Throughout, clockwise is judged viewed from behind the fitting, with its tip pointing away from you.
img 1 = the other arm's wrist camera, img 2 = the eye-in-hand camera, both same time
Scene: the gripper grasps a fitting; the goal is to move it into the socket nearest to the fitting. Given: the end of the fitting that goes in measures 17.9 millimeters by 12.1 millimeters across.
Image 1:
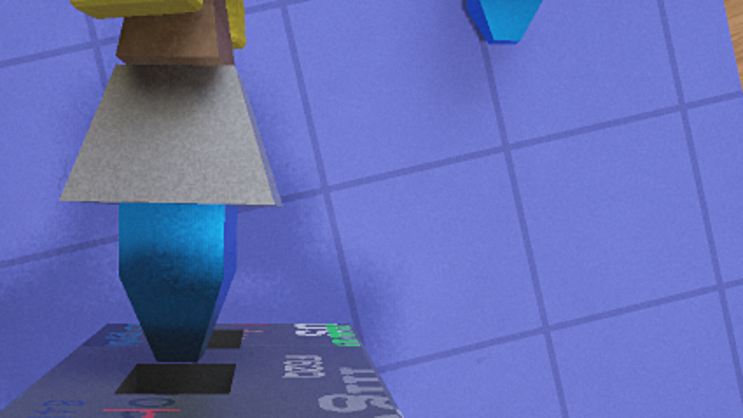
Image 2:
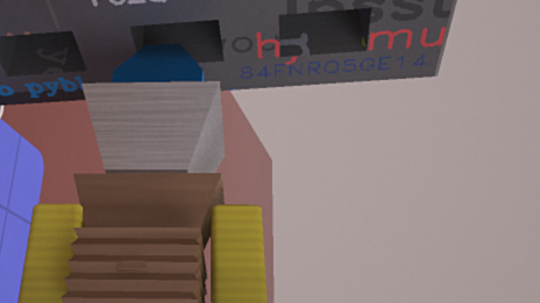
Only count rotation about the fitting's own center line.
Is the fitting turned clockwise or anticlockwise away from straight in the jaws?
Anticlockwise
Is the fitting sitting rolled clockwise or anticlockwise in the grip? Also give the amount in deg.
Anticlockwise, 4 degrees
